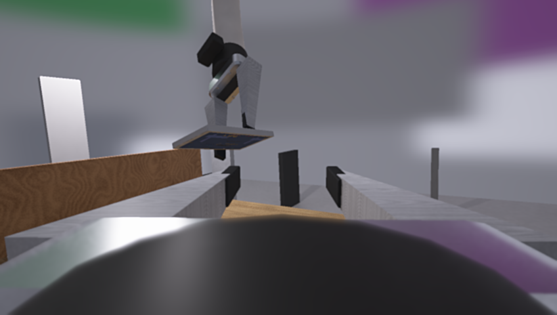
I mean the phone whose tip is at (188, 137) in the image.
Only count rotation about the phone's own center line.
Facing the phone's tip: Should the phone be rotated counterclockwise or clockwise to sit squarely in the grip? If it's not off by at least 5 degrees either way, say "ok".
Counterclockwise
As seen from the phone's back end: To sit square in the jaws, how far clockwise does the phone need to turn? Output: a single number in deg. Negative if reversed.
18
